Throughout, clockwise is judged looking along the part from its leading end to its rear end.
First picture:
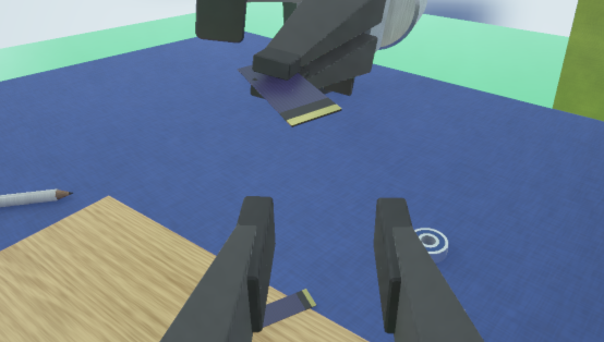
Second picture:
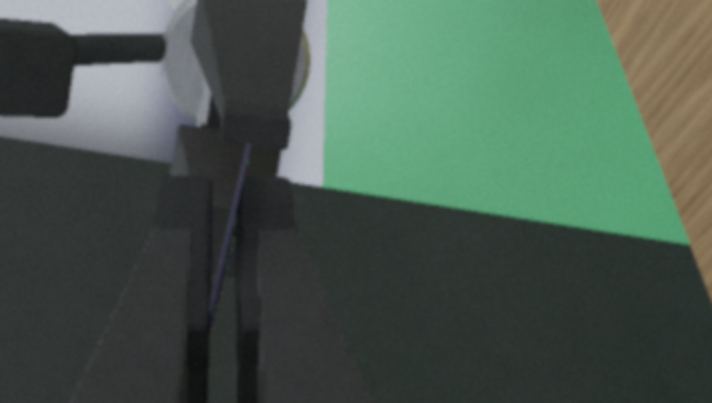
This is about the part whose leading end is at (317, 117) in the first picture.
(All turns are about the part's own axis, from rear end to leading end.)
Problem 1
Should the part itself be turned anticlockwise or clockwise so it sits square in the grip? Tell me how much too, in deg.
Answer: 13° clockwise
